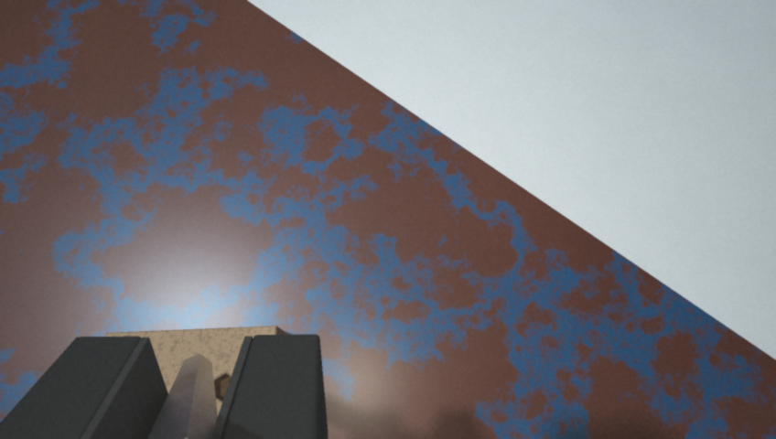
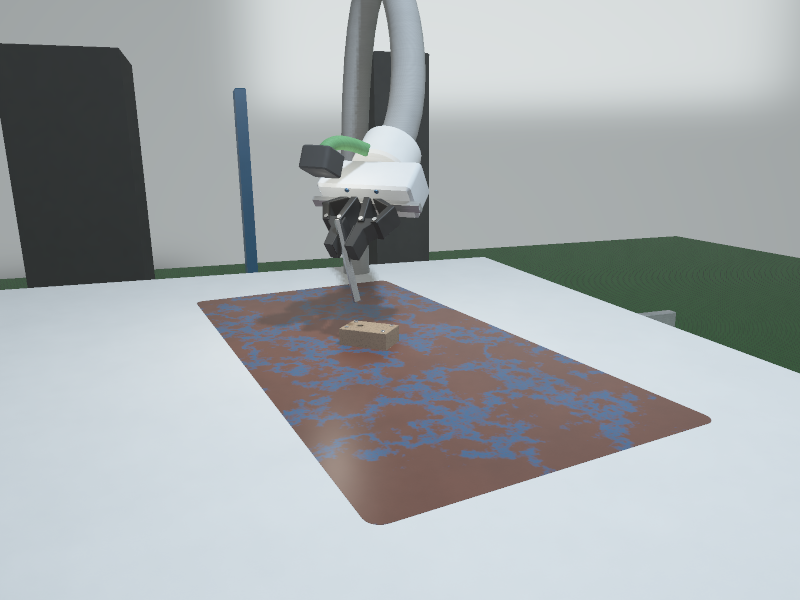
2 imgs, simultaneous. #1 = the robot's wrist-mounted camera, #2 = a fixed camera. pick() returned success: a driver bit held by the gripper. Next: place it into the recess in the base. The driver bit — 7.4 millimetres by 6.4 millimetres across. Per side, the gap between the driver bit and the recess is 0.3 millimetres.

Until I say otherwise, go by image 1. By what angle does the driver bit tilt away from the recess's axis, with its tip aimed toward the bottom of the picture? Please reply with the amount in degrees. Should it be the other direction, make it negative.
-7
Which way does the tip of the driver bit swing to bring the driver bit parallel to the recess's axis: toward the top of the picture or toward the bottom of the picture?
down
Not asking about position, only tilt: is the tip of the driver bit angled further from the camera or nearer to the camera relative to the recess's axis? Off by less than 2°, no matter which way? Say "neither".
further
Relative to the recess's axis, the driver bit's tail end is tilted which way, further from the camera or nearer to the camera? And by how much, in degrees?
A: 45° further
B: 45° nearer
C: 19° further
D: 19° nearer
D
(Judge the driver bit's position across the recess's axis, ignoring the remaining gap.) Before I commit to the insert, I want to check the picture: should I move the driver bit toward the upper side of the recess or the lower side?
Move it toward the lower side in the picture.
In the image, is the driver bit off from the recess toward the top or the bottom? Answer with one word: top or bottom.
top
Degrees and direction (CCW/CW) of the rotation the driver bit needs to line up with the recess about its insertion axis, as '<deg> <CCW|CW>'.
9 CCW
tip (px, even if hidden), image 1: (196, 368)
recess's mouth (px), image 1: (224, 387)
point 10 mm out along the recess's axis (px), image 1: (213, 387)
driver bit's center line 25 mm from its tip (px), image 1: (194, 383)
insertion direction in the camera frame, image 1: [-0.05, 0.34, 0.94]
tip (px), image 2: (357, 301)
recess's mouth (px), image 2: (360, 325)
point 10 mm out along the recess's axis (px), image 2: (359, 315)
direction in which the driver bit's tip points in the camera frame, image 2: [0.23, 0.97, -0.02]
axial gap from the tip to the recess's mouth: 25 mm
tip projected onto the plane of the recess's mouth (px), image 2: (357, 326)
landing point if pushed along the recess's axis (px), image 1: (225, 371)
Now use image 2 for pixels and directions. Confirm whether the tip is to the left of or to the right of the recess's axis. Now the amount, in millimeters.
2 mm left
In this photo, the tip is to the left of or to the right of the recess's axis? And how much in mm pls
2 mm left
